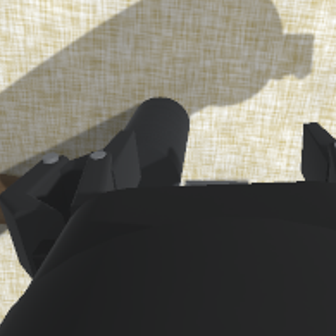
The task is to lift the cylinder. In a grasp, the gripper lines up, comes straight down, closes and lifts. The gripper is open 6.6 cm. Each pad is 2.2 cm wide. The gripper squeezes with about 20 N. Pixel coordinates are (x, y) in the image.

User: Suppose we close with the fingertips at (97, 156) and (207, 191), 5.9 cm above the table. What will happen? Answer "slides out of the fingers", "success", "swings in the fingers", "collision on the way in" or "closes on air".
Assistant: success
